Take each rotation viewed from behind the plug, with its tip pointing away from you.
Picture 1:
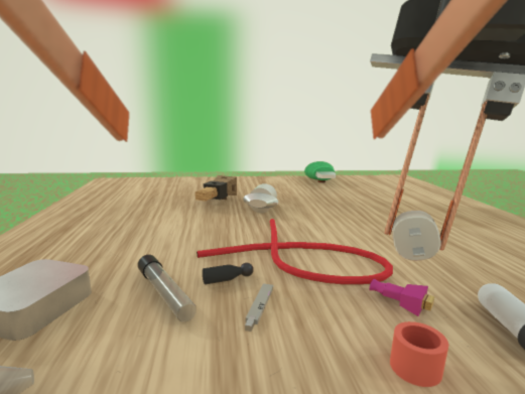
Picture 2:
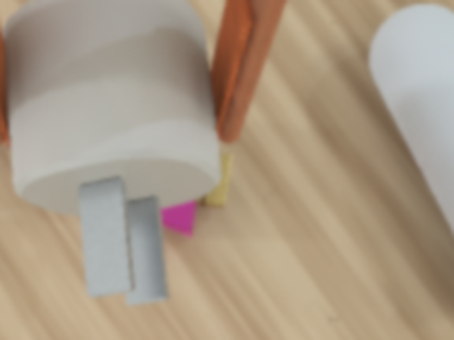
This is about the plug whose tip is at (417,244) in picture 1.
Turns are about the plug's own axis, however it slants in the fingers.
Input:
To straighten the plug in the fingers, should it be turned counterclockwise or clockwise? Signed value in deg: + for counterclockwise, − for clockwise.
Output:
25
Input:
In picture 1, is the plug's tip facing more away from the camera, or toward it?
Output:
toward
